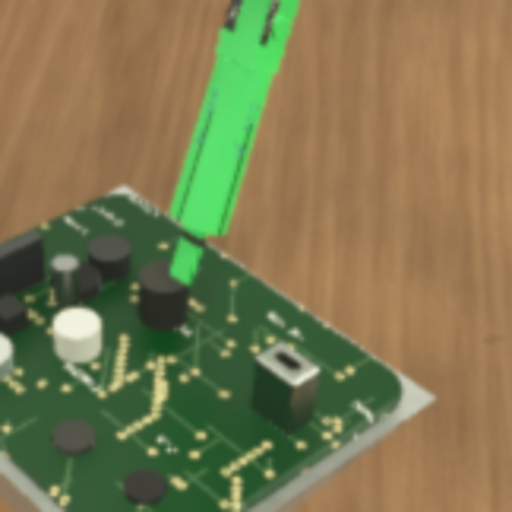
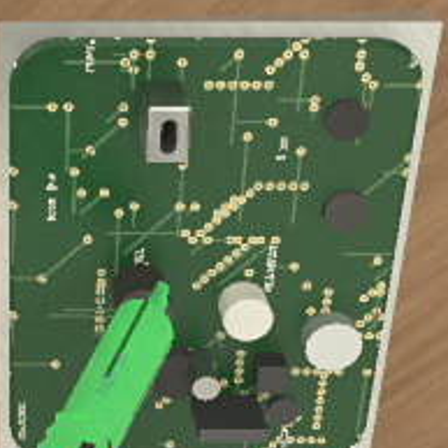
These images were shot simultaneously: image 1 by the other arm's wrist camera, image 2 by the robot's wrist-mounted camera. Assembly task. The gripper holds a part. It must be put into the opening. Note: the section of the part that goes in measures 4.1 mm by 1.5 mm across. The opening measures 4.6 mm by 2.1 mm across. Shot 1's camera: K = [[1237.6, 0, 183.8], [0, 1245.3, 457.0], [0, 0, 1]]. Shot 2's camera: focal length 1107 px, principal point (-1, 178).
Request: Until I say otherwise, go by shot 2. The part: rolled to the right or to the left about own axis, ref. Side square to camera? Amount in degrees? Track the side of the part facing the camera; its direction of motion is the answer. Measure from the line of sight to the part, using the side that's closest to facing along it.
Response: 20° left

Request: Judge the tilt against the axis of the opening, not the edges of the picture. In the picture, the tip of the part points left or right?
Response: right

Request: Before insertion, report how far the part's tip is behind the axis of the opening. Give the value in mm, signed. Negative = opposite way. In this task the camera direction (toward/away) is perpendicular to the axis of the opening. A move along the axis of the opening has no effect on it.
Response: 21

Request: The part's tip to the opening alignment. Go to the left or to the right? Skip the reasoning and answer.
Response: Right
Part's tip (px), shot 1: (180, 278)
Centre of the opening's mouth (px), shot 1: (287, 361)
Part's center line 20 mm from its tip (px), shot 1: (221, 145)
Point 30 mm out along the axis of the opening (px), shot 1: (310, 171)
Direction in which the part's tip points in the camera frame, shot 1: [-0.28, 0.84, 0.46]
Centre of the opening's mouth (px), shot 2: (168, 137)
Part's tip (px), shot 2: (162, 294)
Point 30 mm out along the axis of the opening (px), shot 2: (205, 255)
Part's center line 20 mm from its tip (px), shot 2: (114, 382)
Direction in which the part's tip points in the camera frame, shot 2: [0.39, -0.43, 0.81]
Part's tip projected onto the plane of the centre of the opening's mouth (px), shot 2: (160, 288)
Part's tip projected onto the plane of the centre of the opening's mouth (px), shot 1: (180, 285)

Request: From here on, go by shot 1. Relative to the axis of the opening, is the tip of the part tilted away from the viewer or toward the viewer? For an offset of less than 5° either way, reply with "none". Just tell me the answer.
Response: Toward

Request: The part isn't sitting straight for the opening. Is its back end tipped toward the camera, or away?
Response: Away

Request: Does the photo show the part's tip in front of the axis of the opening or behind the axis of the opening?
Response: Behind
